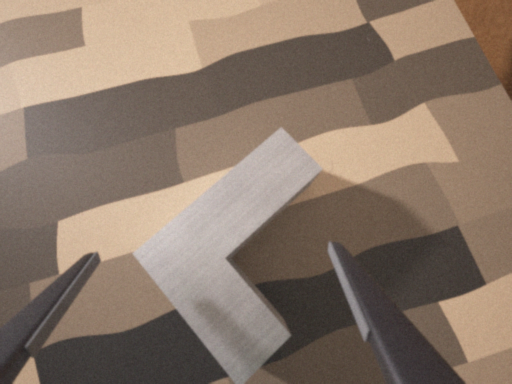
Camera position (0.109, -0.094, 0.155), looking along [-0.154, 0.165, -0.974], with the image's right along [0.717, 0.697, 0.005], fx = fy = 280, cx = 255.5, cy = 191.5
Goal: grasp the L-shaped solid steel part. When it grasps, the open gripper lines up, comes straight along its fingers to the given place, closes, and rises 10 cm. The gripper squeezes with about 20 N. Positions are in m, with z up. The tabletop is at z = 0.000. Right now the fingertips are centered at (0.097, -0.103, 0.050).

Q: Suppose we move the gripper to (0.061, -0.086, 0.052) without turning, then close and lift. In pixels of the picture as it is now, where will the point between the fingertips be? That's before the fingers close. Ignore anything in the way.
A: (181, 153)

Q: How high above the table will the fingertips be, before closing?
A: 0.052 m

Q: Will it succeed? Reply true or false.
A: false
